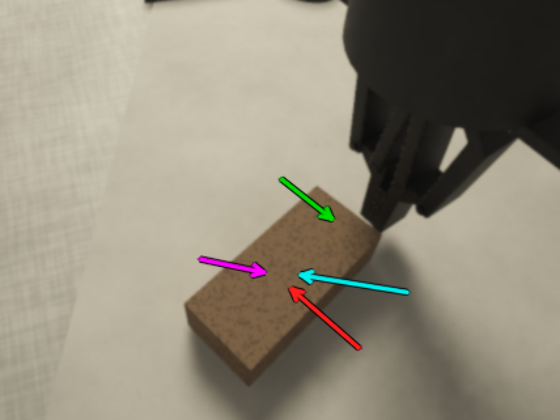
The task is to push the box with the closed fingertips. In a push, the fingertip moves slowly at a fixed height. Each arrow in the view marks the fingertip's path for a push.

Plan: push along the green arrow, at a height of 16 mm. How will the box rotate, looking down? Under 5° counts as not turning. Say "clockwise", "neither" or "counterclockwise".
clockwise

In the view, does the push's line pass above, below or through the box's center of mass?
Above it

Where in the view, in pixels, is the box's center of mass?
(285, 279)
